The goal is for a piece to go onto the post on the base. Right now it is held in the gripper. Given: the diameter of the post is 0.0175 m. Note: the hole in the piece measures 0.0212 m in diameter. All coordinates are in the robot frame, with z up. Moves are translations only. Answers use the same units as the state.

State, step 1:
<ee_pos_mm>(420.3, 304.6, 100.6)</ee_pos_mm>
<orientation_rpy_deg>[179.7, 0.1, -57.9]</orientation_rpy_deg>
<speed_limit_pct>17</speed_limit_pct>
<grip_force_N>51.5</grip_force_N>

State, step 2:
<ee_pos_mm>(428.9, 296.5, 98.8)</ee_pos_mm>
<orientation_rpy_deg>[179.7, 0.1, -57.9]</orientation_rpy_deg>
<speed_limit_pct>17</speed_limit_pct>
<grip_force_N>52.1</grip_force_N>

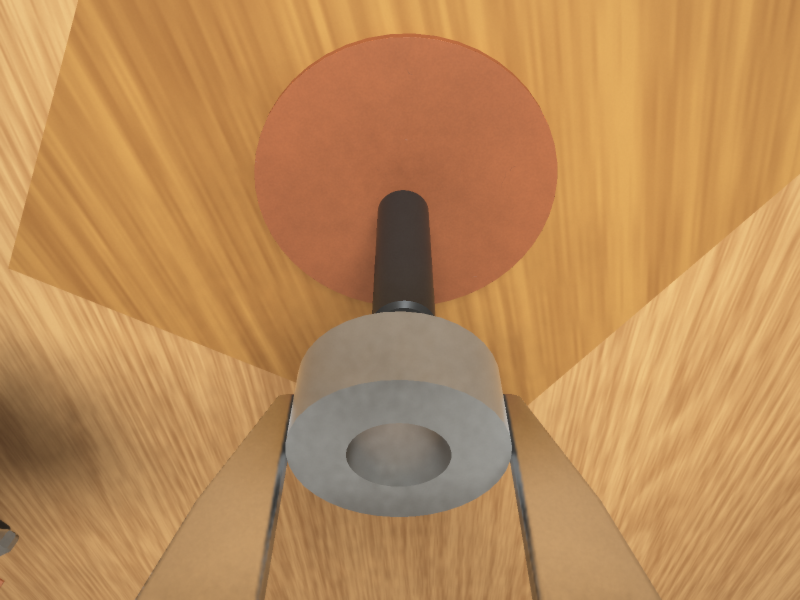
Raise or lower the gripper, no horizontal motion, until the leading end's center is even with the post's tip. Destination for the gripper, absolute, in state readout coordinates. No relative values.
(428.9, 296.5, 70.9)

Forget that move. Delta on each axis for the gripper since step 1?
(8.6, -8.1, -1.8)
